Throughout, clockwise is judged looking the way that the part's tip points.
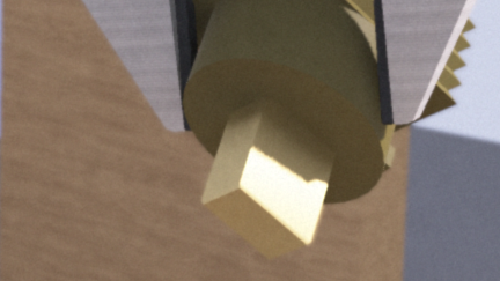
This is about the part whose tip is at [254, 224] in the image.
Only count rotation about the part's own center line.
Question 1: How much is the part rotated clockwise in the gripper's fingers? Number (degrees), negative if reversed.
28
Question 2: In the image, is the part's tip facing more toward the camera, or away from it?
toward
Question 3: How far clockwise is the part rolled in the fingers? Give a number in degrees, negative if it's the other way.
28
